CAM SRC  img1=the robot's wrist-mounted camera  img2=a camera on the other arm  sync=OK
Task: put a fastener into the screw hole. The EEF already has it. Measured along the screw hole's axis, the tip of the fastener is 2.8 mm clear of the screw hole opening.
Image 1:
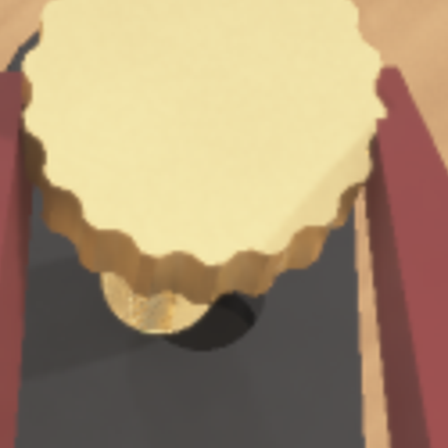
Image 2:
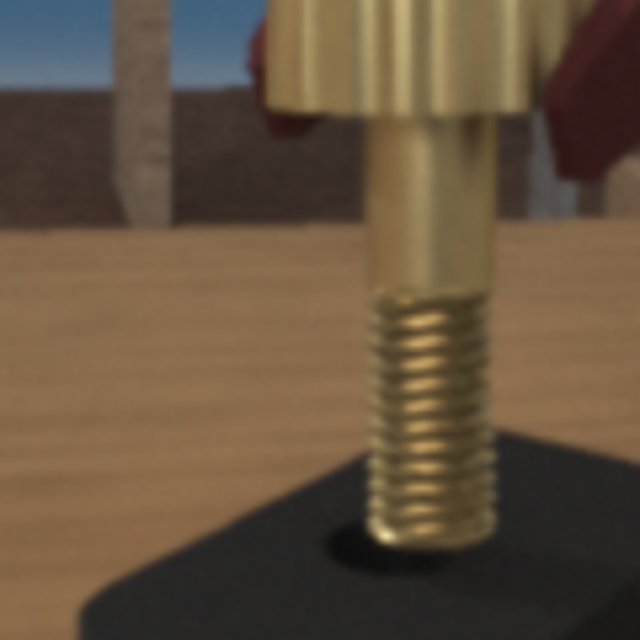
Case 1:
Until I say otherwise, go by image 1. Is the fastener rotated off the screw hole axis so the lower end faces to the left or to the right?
Left
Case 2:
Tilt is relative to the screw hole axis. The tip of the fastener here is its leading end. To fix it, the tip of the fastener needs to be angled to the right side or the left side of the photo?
It needs to be angled to the right side.
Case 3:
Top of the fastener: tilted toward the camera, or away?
Toward
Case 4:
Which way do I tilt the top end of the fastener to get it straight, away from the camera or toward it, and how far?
Away from the camera, 4 degrees
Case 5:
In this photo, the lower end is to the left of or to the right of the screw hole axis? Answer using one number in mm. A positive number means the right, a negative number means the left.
-4
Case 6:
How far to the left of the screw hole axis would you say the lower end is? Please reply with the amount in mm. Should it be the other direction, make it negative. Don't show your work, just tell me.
4
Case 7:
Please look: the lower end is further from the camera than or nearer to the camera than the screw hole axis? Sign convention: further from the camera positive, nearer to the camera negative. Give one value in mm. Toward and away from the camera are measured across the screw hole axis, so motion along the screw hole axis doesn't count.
0
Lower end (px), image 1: (158, 280)
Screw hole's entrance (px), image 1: (201, 290)
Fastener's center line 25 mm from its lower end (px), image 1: (178, 198)
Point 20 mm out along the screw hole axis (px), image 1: (201, 215)
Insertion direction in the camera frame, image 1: [0.04, 0.41, 0.91]
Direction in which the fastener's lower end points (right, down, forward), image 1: [-0.06, 0.35, 0.93]
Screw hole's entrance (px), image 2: (390, 547)
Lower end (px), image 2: (430, 531)
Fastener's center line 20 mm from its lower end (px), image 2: (430, 321)
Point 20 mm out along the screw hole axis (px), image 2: (398, 346)
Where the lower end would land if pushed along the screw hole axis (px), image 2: (429, 559)
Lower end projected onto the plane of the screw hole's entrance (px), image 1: (159, 290)
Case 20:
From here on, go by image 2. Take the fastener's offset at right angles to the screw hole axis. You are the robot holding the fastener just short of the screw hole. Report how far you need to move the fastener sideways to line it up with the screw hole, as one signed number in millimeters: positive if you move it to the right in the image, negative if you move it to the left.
-4 mm
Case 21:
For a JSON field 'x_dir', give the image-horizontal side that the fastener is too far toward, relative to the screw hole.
right
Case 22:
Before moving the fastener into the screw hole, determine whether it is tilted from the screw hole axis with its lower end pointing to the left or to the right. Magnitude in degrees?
Right, 3°
